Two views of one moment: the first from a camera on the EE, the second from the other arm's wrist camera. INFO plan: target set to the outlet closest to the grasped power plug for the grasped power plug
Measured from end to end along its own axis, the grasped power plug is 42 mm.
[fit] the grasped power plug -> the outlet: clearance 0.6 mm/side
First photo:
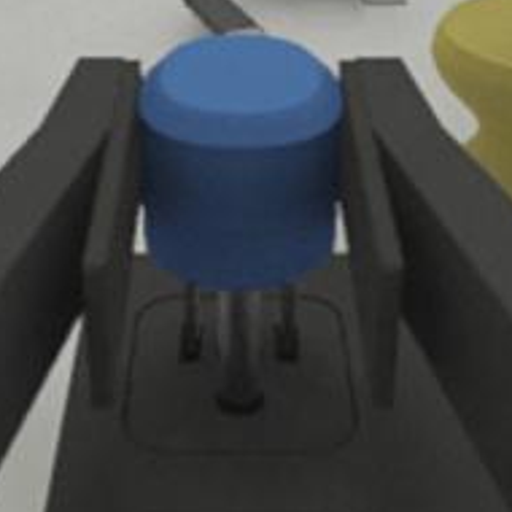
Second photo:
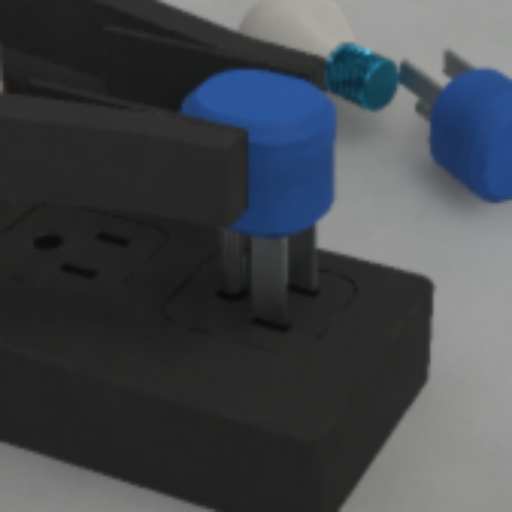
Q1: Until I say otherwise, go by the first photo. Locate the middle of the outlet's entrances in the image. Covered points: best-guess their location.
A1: (239, 367)
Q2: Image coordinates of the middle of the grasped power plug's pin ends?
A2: (239, 363)
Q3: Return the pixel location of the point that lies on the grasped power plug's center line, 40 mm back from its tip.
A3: (240, 86)
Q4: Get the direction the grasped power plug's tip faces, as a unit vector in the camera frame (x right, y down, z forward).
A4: [0.00, 0.92, 0.40]
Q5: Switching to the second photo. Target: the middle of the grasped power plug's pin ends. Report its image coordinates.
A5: (260, 296)
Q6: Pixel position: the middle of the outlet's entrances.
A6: (260, 298)
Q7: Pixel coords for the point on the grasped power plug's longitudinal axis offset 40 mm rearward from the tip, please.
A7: (258, 105)
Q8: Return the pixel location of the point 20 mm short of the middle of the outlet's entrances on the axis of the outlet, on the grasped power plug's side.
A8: (259, 207)
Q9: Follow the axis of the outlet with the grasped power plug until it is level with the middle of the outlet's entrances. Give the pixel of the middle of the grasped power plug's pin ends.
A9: (260, 298)
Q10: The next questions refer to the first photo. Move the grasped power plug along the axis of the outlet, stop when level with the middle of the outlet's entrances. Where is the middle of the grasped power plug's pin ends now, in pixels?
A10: (239, 367)
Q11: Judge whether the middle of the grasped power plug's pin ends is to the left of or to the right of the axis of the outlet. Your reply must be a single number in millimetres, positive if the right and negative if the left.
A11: 0.0
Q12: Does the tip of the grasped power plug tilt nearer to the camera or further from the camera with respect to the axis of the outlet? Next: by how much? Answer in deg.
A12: 0.0°
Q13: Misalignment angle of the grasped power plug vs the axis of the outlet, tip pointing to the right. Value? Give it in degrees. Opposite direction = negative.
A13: 0.0
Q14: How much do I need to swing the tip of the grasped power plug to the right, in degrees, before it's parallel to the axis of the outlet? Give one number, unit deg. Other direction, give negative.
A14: 0.0
